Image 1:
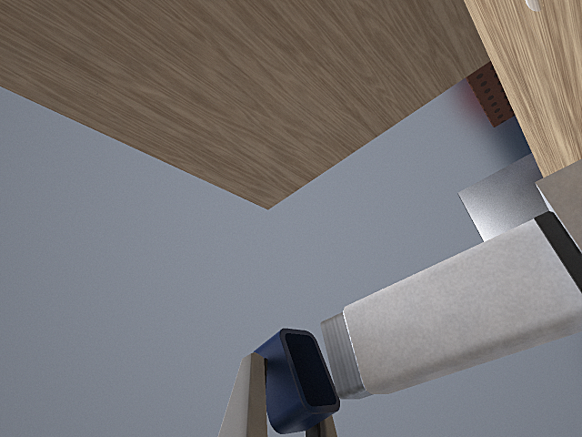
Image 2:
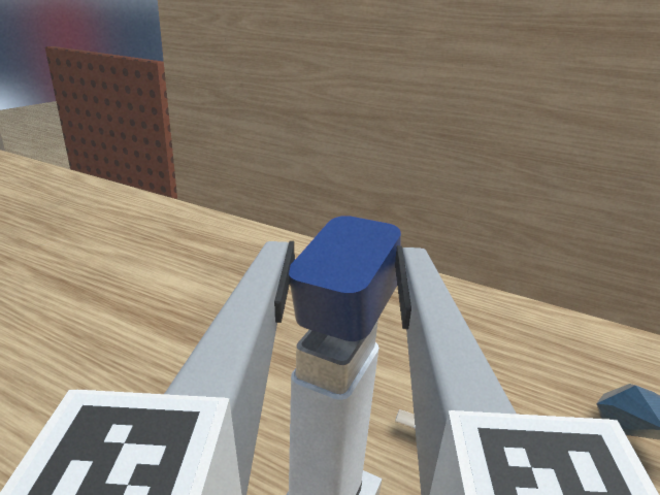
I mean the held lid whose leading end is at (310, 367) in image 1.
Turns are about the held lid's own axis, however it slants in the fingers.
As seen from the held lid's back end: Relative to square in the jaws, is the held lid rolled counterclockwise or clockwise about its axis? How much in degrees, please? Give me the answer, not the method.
23 deg clockwise
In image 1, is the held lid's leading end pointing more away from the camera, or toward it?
toward
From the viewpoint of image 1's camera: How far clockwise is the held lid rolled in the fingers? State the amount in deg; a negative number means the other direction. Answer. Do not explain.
-23
